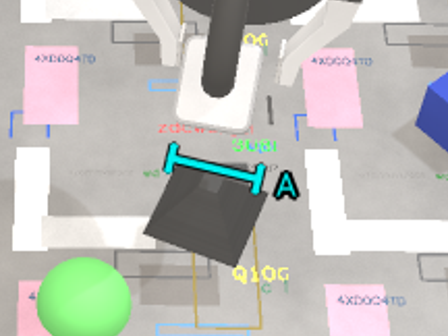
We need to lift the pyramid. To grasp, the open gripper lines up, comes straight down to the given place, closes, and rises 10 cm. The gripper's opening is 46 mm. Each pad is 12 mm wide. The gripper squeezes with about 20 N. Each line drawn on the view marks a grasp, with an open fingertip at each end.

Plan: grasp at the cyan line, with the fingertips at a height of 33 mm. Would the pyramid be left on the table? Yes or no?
Yes
